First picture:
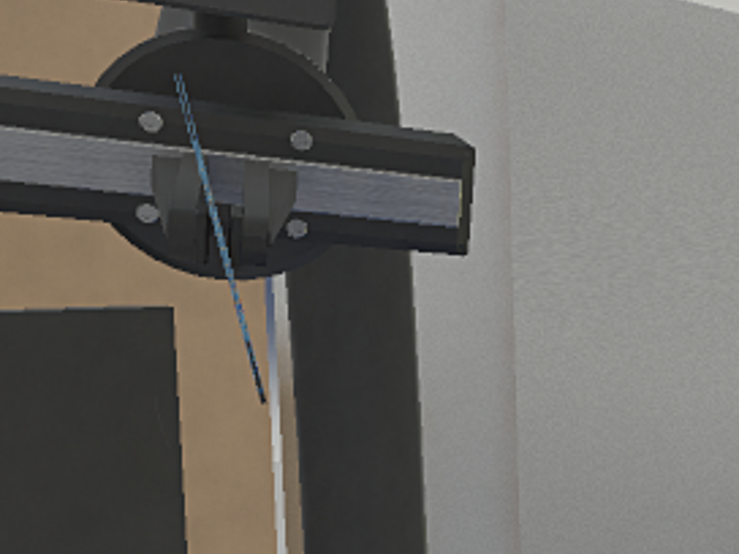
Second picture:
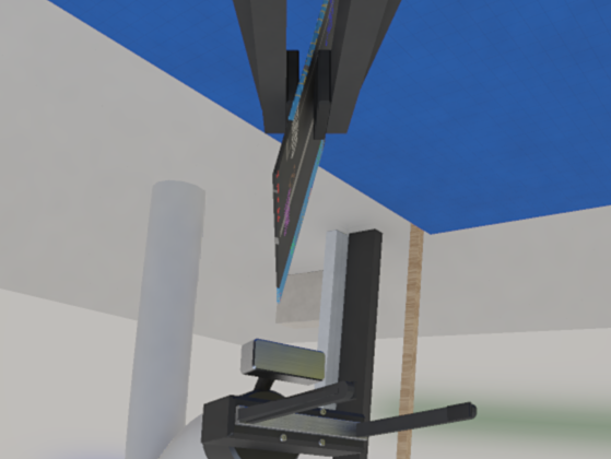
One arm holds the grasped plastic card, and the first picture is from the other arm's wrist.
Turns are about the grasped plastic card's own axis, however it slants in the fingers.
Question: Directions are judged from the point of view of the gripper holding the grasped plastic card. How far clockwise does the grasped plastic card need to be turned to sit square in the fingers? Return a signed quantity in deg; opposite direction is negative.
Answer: -15
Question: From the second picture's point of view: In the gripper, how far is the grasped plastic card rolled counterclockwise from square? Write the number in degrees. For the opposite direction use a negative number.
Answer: -15
